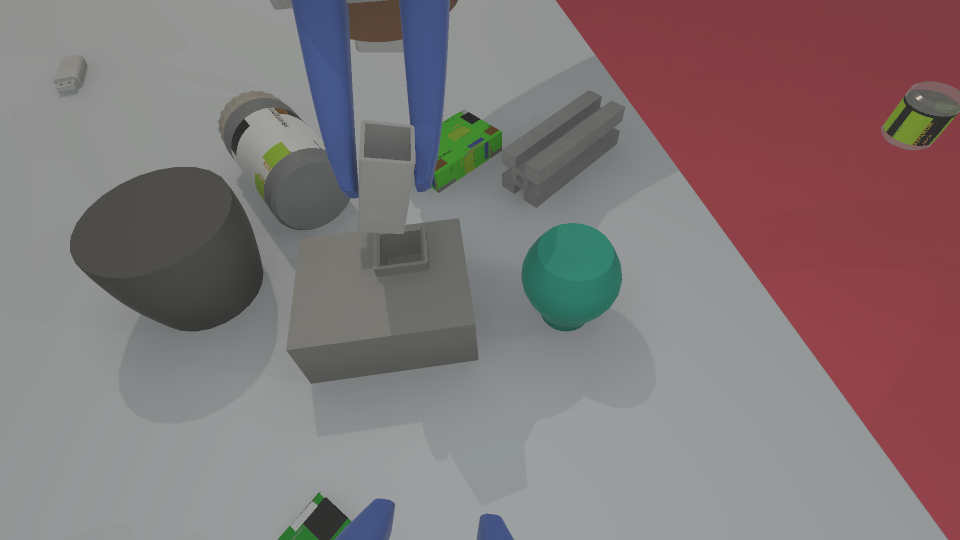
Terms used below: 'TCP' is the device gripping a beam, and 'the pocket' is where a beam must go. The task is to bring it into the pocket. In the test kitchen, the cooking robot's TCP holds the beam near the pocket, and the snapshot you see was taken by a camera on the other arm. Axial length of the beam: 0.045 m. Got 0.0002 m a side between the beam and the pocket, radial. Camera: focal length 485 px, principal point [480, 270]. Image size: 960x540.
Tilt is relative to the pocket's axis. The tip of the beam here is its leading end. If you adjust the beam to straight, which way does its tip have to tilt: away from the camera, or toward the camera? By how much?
Toward the camera, 11 degrees

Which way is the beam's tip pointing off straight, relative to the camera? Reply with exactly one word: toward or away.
away

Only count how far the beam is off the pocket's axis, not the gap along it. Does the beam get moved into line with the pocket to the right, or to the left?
right

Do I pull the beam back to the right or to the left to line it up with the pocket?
right

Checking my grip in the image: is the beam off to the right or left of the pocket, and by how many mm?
Left, 4.4 mm

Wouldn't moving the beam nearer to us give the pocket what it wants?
No

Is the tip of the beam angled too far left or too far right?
Too far left
